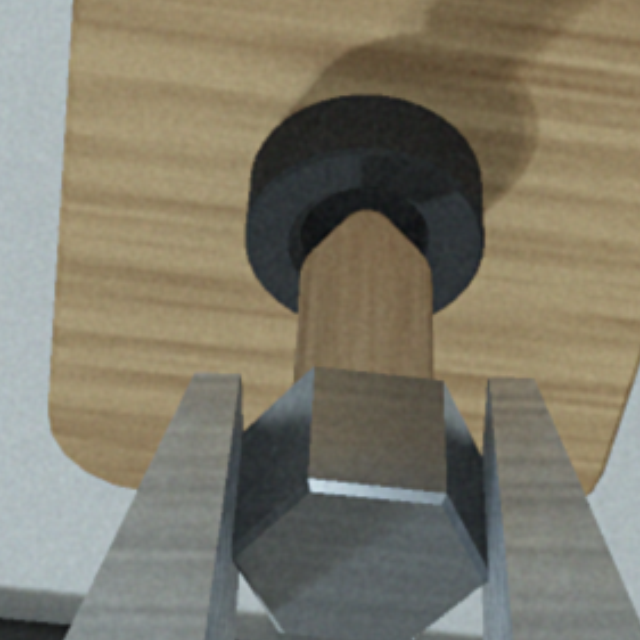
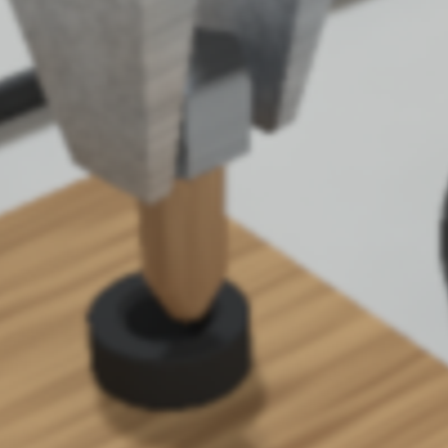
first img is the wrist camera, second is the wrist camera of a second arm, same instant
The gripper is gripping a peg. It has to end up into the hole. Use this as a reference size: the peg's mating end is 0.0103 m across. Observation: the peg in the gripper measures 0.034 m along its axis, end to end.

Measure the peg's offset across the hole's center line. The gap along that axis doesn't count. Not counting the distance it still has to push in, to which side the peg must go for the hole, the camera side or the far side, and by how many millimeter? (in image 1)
To the far side, 4 mm.
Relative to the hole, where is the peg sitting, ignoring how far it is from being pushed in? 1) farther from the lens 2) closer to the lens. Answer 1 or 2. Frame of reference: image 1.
2
